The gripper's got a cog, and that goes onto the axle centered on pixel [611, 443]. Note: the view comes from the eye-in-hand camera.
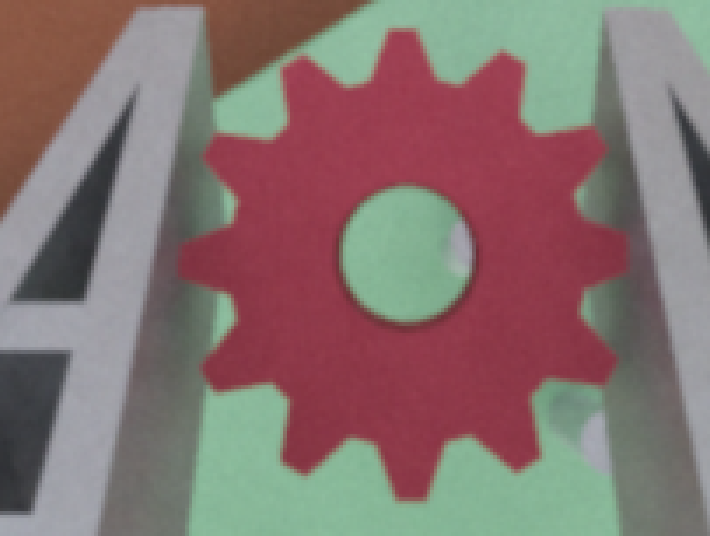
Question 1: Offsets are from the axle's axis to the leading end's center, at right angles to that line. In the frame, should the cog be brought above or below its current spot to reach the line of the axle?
Below

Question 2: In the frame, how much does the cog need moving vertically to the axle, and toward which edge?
15.5 mm, toward the bottom edge

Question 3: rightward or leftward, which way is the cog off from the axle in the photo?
leftward

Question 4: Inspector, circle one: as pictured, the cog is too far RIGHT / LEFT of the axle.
Left
